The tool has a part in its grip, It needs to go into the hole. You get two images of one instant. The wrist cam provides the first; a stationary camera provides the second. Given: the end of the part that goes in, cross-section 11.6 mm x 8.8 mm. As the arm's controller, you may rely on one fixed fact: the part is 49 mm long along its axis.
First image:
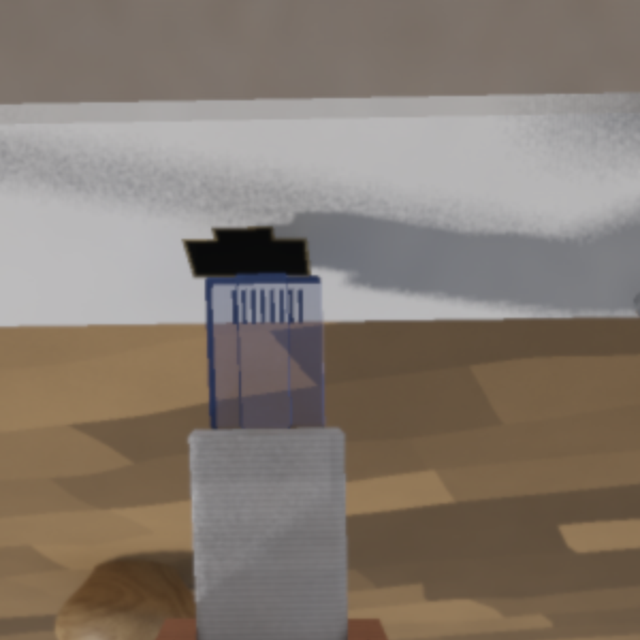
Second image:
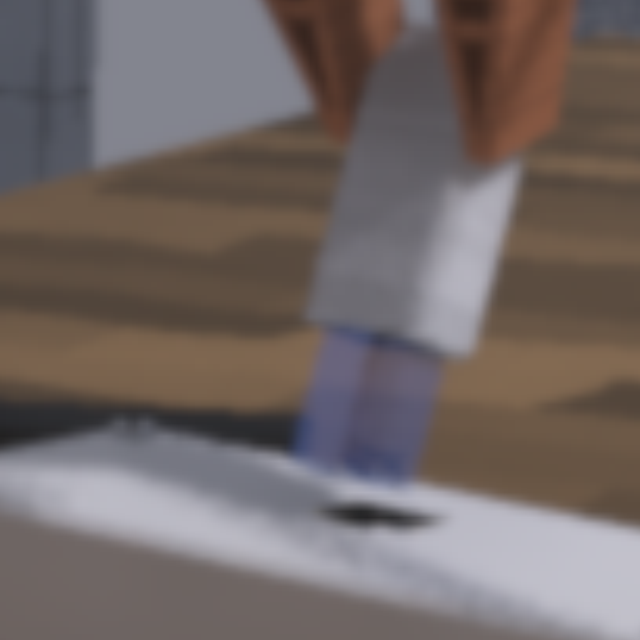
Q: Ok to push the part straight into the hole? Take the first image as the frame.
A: No. Swing the part's back end 2° left and 21° closer to the camera, pivoting on its tip. Shift the part 1.7 mm left and 3.1 mm farther from the camera. Then slide it straight in.
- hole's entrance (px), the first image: x=248, y=258
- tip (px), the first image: x=264, y=280
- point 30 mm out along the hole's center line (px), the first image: x=245, y=531
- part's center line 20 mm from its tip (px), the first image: x=270, y=477
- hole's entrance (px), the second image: x=380, y=515
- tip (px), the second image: x=349, y=478
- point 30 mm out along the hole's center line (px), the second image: x=387, y=234
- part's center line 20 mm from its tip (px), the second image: x=398, y=295
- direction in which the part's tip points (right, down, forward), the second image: [-0.26, 0.96, -0.12]
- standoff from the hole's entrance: 4.1 mm
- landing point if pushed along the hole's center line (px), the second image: x=348, y=516
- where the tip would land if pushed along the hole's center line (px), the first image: x=265, y=243

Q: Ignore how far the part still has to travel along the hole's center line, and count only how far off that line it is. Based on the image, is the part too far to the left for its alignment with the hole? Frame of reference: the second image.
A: Yes

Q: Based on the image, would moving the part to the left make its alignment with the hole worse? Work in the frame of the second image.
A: Yes
